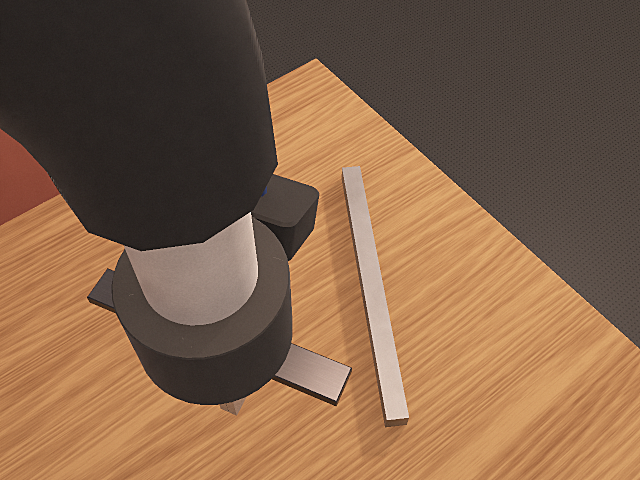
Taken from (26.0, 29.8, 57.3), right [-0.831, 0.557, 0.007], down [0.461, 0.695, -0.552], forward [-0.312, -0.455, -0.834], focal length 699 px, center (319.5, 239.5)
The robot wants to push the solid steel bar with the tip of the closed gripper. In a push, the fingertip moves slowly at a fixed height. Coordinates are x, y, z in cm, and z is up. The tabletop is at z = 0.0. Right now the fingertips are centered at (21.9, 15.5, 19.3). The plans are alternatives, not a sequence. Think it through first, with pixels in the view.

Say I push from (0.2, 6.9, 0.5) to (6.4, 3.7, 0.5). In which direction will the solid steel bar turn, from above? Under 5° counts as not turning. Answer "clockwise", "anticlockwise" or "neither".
Center of mass: (371, 283)
Path: (407, 276) to (333, 284)
Looking along the push, its line passes 0.5 cm right of the center of mass.
Pushing on the right turns it counterclockwise.
Answer: anticlockwise

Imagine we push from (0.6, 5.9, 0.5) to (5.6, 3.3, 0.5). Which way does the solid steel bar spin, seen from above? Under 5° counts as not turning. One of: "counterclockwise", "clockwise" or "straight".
Center of mass: (371, 283)
Path: (397, 271) to (338, 277)
Looking along the push, its line passes 1.2 cm right of the center of mass.
Pushing on the right turns it counterclockwise.
Answer: counterclockwise

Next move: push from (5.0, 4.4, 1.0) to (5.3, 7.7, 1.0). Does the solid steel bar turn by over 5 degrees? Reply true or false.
Center of mass: (371, 283)
Path: (350, 280) to (368, 307)
Looking along the push, its line passes 1.5 cm right of the center of mass.
The fingertip meets that side 68° from head-on, so it slides along it, and the force ends up near the center of mass.
Answer: false
